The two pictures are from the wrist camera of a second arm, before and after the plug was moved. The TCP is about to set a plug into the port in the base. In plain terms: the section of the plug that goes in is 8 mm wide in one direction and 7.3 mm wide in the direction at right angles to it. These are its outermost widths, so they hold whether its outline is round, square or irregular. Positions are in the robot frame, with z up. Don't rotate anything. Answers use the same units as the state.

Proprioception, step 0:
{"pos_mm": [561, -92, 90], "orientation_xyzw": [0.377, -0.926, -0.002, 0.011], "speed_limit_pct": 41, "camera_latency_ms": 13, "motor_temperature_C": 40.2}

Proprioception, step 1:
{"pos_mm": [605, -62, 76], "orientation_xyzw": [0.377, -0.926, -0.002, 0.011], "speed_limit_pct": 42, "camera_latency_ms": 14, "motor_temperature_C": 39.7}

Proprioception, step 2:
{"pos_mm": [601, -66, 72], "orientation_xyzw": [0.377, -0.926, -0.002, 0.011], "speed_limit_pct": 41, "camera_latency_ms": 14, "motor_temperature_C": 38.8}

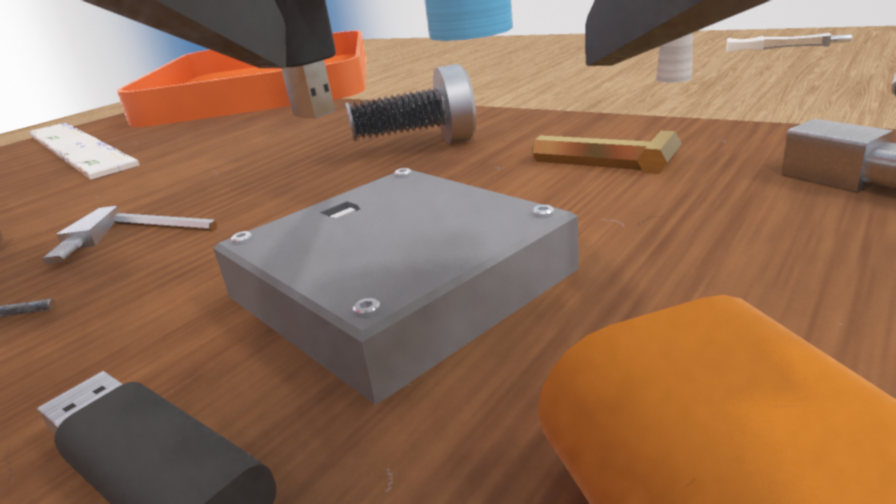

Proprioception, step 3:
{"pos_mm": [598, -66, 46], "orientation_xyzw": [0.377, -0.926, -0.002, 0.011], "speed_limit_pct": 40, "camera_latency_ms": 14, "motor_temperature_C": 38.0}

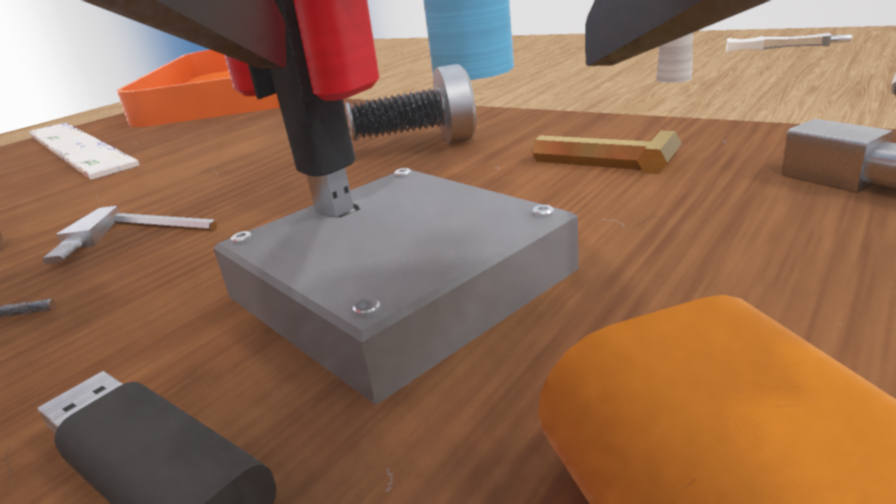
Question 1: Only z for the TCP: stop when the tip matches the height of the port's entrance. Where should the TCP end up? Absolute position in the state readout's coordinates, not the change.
[598, -66, 46]
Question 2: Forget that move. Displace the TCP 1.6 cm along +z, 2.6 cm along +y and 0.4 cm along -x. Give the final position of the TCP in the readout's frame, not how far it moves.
[594, -40, 62]
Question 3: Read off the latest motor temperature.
38.0 C
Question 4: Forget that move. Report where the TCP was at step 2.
[601, -66, 72]
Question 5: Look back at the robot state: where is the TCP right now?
[598, -66, 46]
